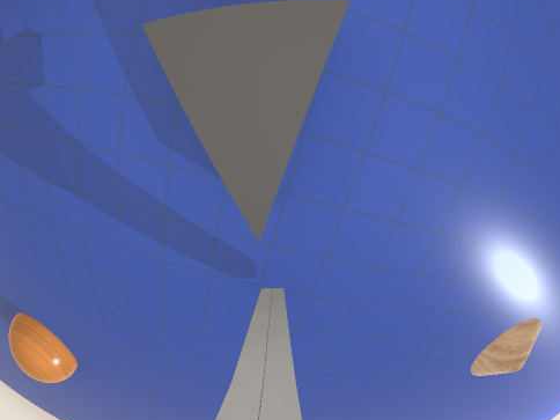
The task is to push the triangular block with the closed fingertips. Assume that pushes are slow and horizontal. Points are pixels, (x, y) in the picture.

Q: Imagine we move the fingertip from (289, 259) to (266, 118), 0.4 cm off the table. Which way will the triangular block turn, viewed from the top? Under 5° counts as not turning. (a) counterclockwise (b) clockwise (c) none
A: b
